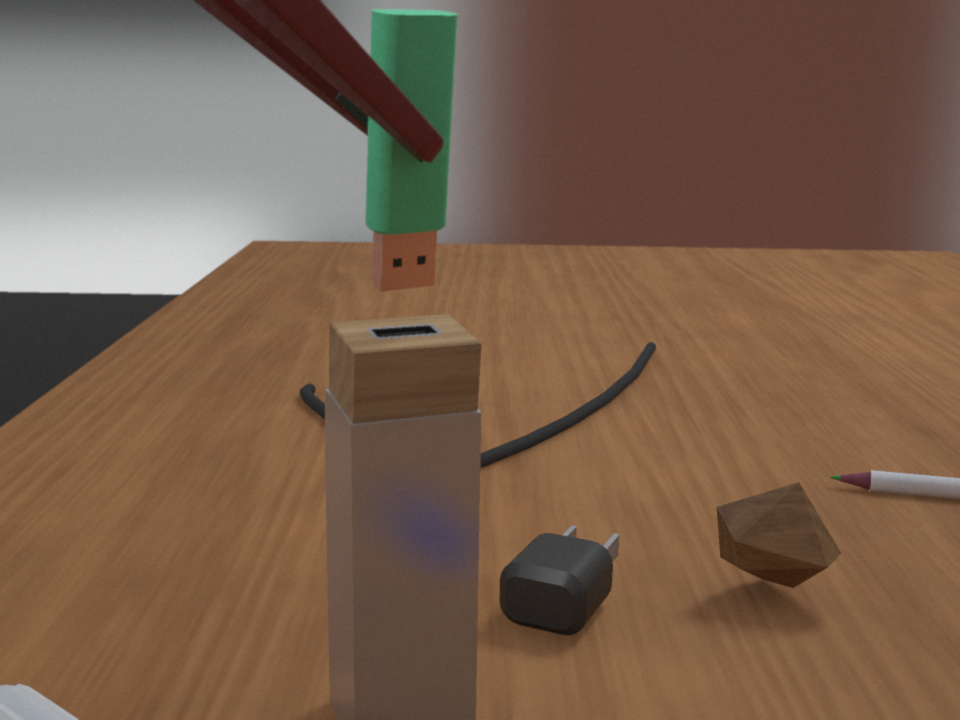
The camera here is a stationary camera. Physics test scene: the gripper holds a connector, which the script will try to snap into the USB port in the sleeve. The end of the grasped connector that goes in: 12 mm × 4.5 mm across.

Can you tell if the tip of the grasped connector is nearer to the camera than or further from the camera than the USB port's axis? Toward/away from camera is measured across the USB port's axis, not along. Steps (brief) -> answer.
Tip at (403, 285), USB port at (404, 331)
Gap along the axis ≈ 8.6 mm
Pushed straight in, it lands at (401, 326)
Its miss has a component of 5.0 px further from the camera
Scale that way ≈ 1.59 px/mm
Offset = 5.0 / 1.59 = 3.1 mm
Answer: further
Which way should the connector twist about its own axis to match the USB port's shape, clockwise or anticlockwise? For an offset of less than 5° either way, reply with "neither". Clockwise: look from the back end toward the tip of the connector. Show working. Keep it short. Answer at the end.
Across its tip, its midline runs from (375, 288) to (429, 282)
Matched to the USB port, that would run from (374, 287) to (431, 283)
So it's rolled about 9° anticlockwise
Answer: clockwise
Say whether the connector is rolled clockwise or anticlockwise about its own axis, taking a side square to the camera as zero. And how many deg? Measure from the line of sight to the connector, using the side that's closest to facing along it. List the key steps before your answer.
Across its tip, its midline runs from (375, 288) to (429, 282)
Square to the camera, that would run from (372, 284) to (433, 286)
So it's rolled about 28° anticlockwise
Answer: anticlockwise, 28°
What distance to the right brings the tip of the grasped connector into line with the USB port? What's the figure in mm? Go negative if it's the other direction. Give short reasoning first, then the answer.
Tip at (403, 285), USB port at (404, 331)
Gap along the axis ≈ 8.6 mm
Pushed straight in, it lands at (401, 326)
Its miss has a component of 3.0 px to the left
Scale that way ≈ 5.0 px/mm
Offset = 3.0 / 5.0 = 0.6 mm
Answer: 0.6
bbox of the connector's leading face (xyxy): [371, 279, 434, 292]
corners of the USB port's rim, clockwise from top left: (370, 329), (429, 325), (438, 333), (378, 337)
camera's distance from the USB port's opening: 22.7 cm
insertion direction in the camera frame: [-0.06, 0.94, 0.34]
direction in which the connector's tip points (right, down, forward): [-0.07, 0.92, 0.37]
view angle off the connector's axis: 71°
